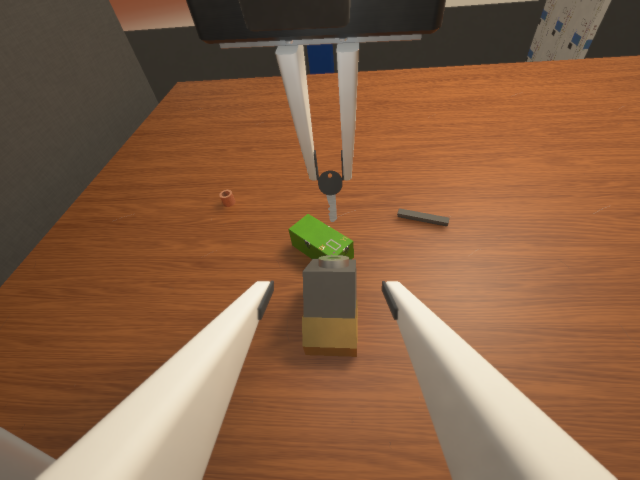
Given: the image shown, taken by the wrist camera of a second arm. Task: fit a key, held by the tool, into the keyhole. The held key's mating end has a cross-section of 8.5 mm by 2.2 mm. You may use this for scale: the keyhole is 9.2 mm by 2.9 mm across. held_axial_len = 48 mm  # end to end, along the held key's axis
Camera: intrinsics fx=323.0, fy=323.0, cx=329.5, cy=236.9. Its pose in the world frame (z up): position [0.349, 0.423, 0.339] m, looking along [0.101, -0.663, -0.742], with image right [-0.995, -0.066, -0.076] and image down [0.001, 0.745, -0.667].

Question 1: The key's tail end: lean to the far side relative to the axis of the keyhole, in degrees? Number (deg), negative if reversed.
-2
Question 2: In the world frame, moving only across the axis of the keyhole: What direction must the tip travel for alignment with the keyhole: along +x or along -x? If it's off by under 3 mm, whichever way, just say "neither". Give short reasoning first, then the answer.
Move right ≈ 0.7 mm, along [-1.00, -0.07, -0.06]
Move to the far side ≈ 6.2 mm, along [0.09, -0.75, -0.66]
x: 0.7 × -1.0 + 6.2 × 0.09 = -0.1 mm
So: neither
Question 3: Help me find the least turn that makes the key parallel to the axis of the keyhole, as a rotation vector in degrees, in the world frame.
[2, -2, -2]
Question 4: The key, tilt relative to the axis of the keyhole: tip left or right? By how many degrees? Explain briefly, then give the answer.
Tip at (332, 221)
30 mm back along its center line: (330, 190)
If it were straight, that would be at (332, 190)
The difference has a component of 1.5 px left
At about 1.06 px/mm, that's 1.5 / 1.06 = 1.4 mm
Its tail end leans asin(1.4 / 30) = 3° that way, so its tip points right
So: 3 degrees right
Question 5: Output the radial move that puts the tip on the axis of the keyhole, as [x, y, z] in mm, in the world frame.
[-0.1, -4.7, -4.1]
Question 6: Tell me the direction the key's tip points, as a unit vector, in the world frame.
[-0.04, 0.63, -0.78]
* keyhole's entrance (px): (333, 257)
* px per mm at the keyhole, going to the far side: 0.2
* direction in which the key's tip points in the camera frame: [0.06, 0.99, 0.15]
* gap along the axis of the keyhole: 36.1 mm
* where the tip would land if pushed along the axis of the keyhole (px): (333, 259)
